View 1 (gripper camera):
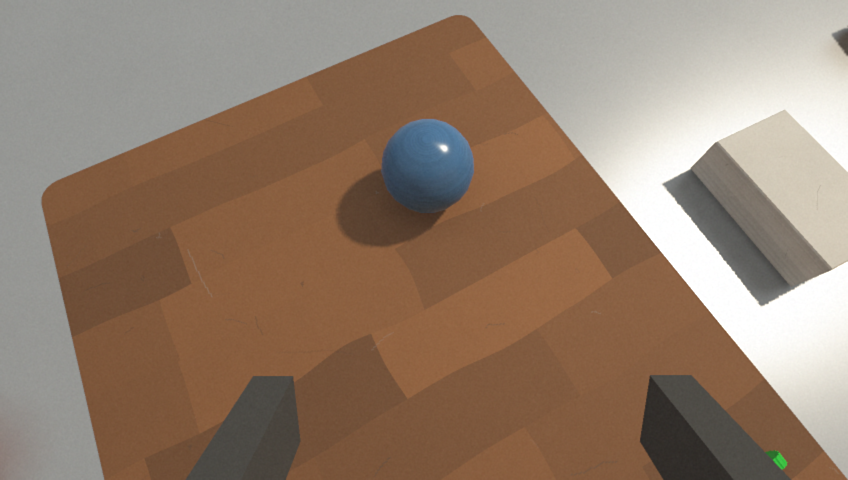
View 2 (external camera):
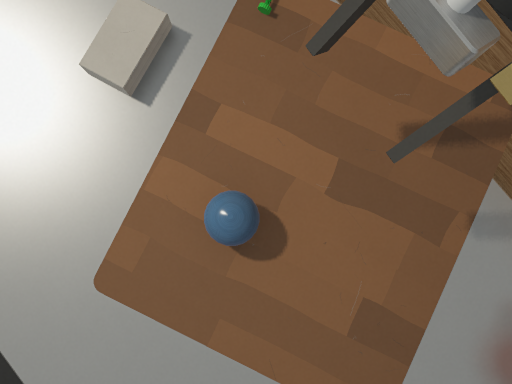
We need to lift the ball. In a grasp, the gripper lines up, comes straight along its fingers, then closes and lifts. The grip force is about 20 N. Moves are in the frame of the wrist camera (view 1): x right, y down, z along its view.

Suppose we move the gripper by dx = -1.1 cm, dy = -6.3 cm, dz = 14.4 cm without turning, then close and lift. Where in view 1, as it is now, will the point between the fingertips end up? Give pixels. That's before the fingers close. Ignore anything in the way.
(427, 212)

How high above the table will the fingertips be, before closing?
1.3 cm

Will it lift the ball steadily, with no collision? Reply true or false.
false

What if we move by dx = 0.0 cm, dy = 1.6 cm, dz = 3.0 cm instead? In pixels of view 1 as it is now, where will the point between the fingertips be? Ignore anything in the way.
(460, 419)

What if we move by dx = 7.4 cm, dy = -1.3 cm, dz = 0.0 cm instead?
(733, 359)
